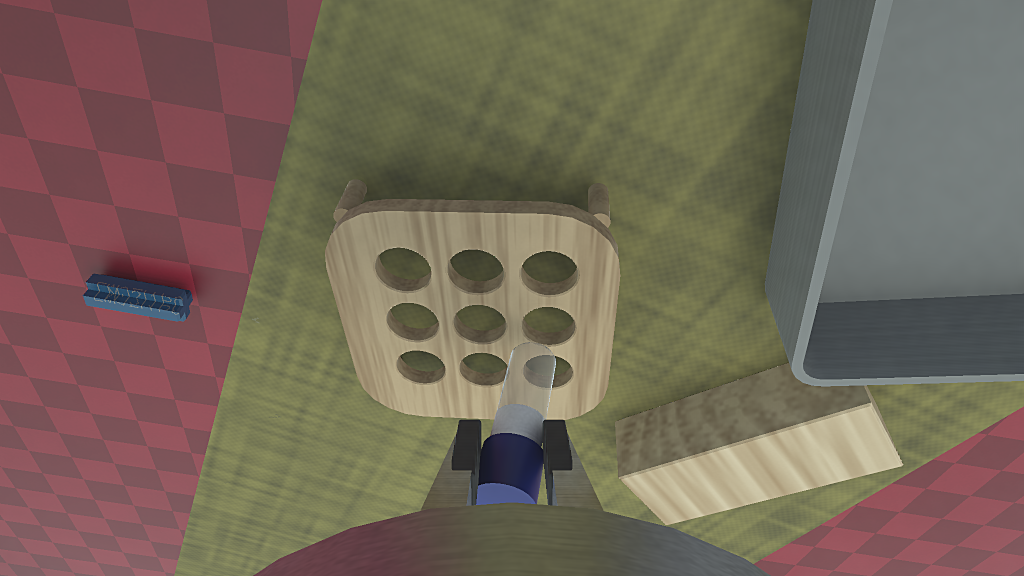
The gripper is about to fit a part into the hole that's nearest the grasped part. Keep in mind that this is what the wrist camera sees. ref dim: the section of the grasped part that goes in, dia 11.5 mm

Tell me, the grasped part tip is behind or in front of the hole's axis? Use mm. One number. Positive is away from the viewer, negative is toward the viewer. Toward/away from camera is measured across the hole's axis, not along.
+2
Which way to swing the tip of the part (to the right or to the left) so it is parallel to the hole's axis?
Left
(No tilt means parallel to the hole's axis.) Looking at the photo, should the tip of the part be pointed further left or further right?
It should be pointed further left.
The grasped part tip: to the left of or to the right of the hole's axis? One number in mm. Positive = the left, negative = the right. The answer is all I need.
+3
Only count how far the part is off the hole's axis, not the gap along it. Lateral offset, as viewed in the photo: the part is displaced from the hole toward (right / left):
Left
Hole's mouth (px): [548, 327]
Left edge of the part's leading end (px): [513, 353]
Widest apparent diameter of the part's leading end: 41 px
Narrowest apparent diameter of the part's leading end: 27 px
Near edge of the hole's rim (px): [549, 307]
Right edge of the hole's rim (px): [575, 328]
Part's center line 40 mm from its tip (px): [503, 500]
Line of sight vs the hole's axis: 45.1°
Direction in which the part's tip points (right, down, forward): [0.18, -0.65, 0.73]
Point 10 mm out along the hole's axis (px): [547, 356]
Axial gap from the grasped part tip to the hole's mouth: 9 mm
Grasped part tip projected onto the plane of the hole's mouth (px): [535, 332]
